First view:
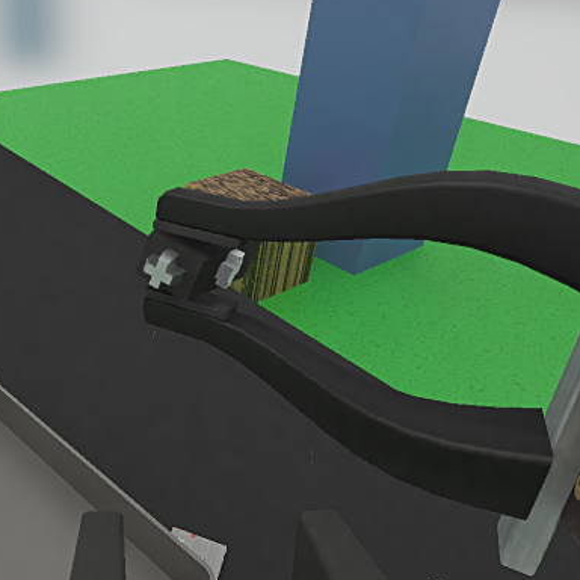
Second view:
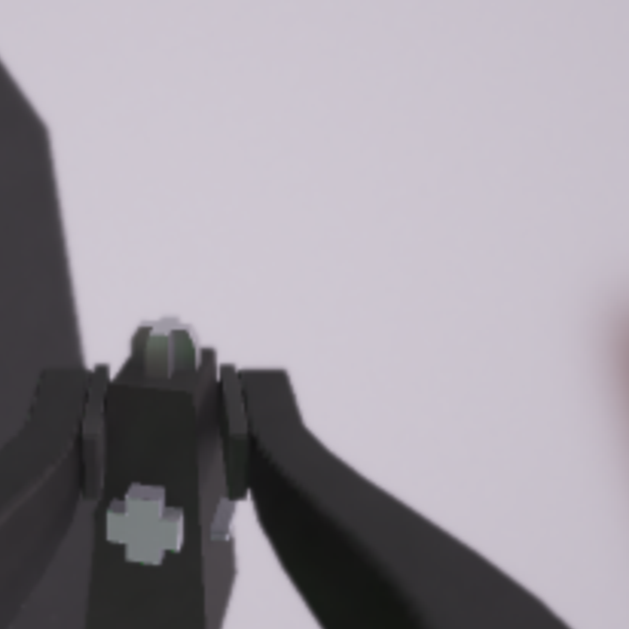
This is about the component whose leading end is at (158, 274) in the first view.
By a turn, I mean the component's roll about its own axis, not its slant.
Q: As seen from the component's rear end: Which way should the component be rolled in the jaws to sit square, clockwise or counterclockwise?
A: clockwise

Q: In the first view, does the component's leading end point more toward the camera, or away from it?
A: toward

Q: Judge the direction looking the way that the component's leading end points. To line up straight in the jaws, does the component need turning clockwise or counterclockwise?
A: clockwise

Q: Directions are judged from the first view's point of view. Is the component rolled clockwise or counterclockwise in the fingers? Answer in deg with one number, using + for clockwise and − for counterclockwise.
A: 14
